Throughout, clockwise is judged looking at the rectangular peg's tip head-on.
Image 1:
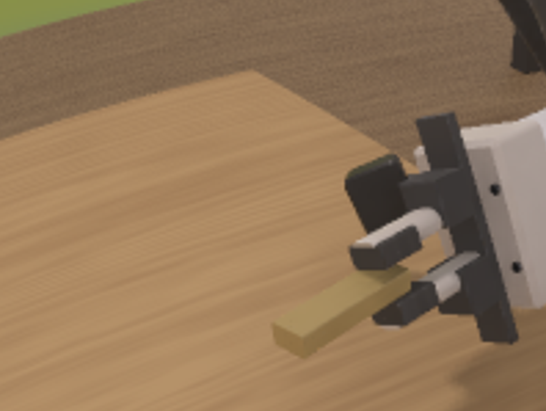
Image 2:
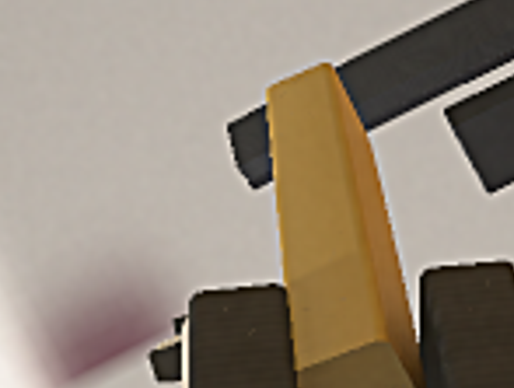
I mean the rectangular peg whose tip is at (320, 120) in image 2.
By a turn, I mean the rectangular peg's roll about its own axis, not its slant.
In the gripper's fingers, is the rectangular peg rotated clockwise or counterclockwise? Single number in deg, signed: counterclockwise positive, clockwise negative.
-20
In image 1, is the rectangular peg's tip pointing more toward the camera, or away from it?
toward
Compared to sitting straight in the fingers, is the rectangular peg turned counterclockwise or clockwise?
clockwise
